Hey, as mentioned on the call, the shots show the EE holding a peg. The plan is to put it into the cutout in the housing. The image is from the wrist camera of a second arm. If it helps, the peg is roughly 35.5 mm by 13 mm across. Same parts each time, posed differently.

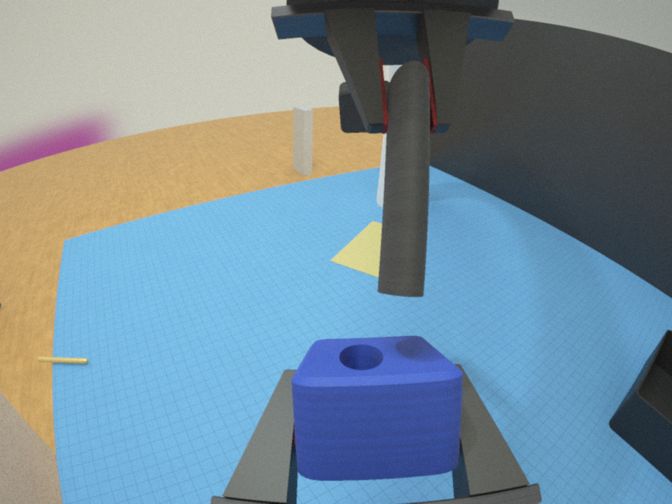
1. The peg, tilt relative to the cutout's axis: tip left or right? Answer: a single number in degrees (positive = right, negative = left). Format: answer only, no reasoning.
-6
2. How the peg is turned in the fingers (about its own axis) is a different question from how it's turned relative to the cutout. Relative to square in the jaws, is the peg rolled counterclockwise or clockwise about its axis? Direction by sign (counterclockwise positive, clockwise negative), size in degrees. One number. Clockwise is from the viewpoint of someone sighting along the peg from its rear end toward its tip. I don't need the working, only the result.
0
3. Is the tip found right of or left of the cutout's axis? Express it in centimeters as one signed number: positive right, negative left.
1.2
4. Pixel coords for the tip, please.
(399, 293)
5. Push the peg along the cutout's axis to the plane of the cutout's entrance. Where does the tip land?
(400, 353)
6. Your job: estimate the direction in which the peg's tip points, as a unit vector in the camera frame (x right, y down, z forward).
[-0.07, 1.00, -0.06]

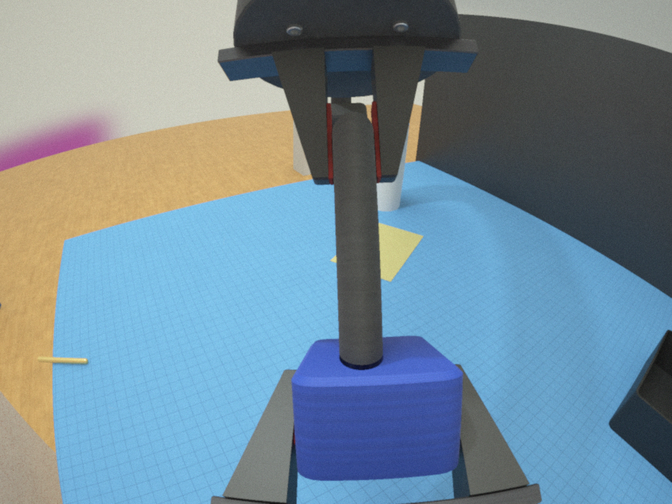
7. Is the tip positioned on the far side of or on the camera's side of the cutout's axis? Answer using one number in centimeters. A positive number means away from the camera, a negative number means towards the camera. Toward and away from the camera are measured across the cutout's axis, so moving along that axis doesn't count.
0.0
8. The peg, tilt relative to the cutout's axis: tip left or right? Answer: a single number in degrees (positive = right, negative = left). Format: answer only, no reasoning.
0
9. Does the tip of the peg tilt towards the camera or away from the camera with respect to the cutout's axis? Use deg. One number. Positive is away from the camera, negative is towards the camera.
0
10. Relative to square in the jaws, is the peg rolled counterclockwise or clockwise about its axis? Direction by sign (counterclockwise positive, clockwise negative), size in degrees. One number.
0
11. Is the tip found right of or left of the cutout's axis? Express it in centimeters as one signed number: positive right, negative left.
0.0
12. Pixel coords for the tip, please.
(360, 350)
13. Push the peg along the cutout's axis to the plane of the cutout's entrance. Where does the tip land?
(360, 355)
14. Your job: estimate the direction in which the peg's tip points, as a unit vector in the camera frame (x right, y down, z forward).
[0.03, 1.00, -0.07]

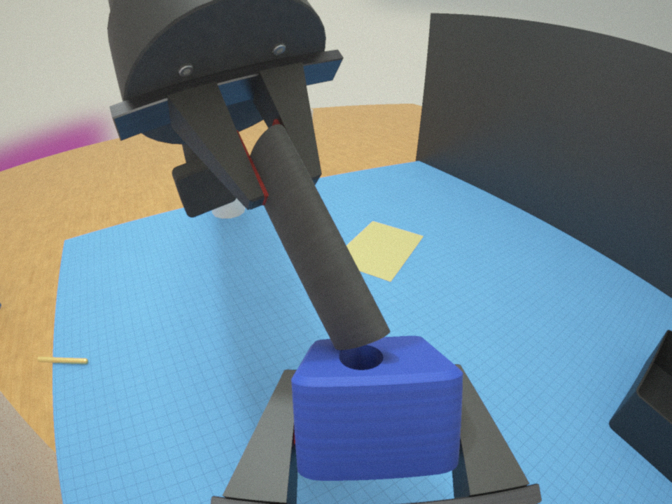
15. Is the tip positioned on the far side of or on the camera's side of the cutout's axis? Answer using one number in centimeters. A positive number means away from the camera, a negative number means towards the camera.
0.2
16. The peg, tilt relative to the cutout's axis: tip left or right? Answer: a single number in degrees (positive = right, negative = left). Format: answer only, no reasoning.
25
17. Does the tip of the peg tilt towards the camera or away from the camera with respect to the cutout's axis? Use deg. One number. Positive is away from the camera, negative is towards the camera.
-1
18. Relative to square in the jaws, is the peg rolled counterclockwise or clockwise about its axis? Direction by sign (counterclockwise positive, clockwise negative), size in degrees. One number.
0
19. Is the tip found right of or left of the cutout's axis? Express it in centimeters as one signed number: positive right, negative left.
0.0
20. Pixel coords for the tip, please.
(360, 339)
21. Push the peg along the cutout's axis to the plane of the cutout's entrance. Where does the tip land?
(360, 353)
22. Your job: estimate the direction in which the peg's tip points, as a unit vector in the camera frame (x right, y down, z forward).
[0.46, 0.88, -0.11]

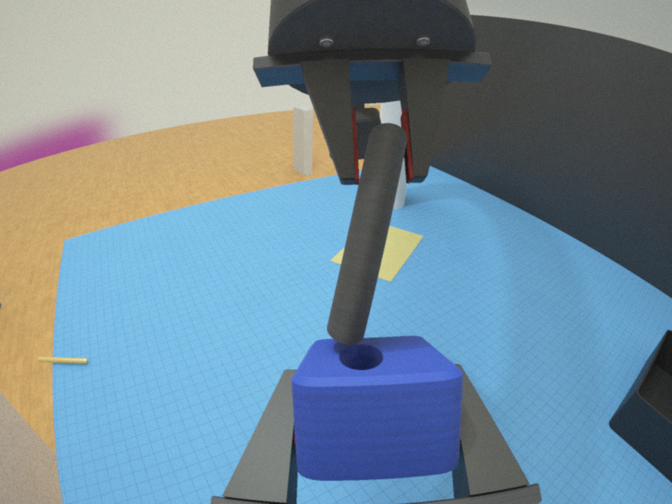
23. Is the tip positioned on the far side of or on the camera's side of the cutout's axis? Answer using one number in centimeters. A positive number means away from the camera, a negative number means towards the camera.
1.5
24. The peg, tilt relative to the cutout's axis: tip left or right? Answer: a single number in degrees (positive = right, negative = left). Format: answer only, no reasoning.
-15
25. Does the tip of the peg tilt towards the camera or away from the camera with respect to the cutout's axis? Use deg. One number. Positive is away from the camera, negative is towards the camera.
5
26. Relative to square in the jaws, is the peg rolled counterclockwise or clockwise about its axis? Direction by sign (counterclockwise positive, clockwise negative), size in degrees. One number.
-1
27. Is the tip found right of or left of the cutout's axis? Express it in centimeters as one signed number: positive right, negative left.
-0.5
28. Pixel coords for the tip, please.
(345, 330)
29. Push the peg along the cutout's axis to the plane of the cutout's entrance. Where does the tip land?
(346, 346)
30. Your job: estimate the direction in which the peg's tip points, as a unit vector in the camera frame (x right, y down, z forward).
[-0.22, 0.98, 0.03]

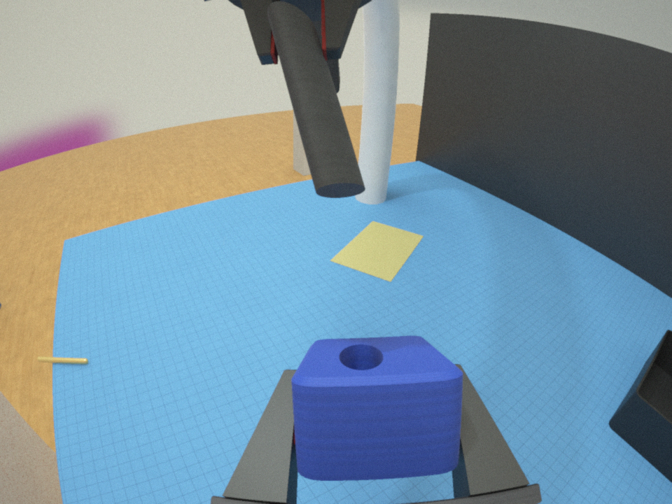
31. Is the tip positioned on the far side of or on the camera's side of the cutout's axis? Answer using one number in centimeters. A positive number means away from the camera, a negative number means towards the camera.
0.6
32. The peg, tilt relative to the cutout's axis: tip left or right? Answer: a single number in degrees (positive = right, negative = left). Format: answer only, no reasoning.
13
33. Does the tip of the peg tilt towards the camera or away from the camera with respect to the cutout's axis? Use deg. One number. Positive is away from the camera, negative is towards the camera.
4
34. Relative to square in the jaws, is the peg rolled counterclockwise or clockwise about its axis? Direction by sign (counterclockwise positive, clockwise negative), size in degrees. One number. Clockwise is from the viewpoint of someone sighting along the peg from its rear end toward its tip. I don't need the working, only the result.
-16
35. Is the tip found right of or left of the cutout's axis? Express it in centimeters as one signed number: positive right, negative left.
-0.4
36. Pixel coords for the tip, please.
(342, 191)
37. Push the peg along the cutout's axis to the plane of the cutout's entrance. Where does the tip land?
(347, 351)
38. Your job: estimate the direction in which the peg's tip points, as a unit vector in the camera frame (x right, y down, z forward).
[0.26, 0.96, -0.01]

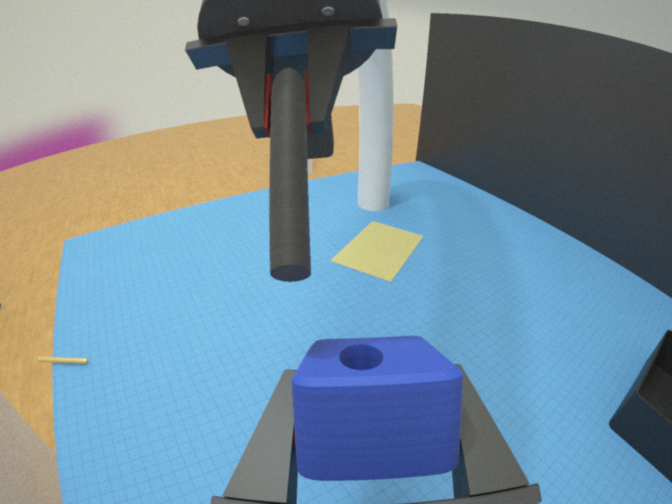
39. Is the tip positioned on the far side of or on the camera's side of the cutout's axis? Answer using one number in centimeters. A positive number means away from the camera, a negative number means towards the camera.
0.7
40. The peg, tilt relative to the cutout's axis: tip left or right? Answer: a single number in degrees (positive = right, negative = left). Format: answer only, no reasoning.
1
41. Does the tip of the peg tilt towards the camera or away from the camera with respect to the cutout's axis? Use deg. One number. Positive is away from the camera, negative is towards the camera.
-8
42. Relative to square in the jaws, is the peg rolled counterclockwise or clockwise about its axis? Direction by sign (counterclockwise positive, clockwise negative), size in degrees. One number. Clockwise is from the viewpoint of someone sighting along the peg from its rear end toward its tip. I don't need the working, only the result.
8
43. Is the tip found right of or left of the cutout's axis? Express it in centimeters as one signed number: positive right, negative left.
-2.1
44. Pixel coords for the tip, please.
(290, 274)
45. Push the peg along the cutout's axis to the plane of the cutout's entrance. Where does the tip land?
(293, 353)
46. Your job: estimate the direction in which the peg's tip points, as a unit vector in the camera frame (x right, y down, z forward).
[0.05, 0.98, -0.21]

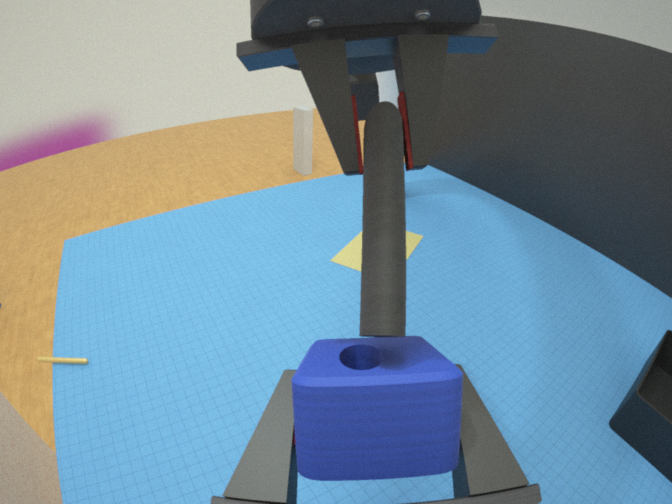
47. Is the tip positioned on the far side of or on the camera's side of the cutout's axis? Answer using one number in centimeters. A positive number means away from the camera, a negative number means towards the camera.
-0.4
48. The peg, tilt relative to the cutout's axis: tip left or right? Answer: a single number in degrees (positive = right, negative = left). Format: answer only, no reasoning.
-3
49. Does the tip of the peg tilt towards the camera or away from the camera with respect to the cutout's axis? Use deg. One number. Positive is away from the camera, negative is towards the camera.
-11
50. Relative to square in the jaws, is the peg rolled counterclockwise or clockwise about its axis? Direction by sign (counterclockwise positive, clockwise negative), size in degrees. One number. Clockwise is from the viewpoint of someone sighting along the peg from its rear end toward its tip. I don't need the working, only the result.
1
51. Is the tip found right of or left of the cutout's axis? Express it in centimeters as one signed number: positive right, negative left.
0.6
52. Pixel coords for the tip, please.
(381, 336)
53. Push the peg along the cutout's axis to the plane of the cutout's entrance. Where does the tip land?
(382, 358)
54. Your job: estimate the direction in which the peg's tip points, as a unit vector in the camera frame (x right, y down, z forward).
[-0.04, 0.97, -0.24]

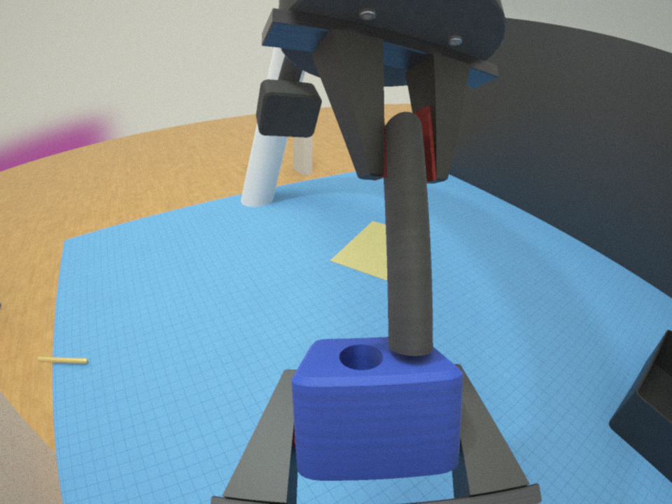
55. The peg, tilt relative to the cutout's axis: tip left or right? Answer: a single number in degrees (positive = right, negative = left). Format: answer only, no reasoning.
-1
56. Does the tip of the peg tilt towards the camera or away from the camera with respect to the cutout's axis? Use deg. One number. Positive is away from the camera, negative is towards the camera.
-3
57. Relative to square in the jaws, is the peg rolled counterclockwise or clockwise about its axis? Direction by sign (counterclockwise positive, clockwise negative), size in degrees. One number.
-27
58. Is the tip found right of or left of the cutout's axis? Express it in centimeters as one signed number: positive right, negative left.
1.5
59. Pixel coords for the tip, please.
(409, 346)
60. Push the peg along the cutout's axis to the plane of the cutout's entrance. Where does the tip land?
(409, 352)
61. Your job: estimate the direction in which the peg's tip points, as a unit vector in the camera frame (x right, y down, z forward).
[0.02, 0.99, -0.12]
